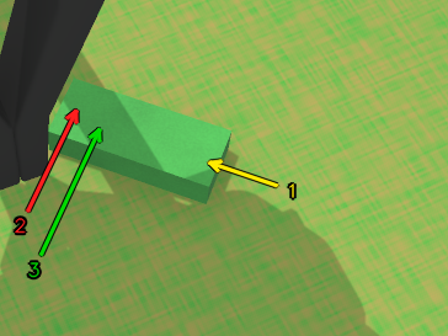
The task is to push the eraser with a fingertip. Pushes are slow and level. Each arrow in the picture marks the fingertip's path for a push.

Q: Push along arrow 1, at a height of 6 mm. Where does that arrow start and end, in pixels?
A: From (276, 185) to (210, 162)

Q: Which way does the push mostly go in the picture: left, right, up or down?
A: left

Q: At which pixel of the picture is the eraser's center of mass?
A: (139, 140)

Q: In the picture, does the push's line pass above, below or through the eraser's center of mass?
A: Through it

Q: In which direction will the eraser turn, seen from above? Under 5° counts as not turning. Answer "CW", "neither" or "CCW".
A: neither
